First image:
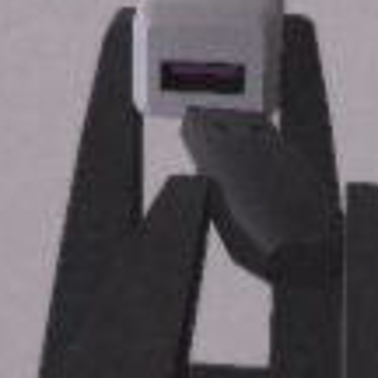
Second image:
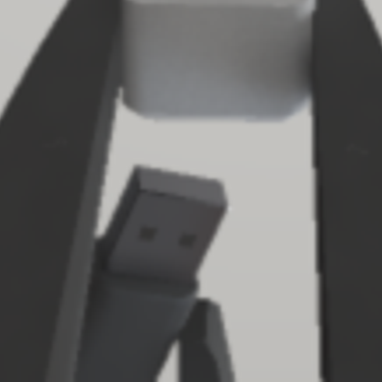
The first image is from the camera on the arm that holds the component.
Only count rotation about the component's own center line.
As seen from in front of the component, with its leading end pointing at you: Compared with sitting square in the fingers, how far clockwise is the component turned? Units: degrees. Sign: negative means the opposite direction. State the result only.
-14

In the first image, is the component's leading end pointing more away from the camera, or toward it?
away

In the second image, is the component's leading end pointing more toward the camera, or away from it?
toward
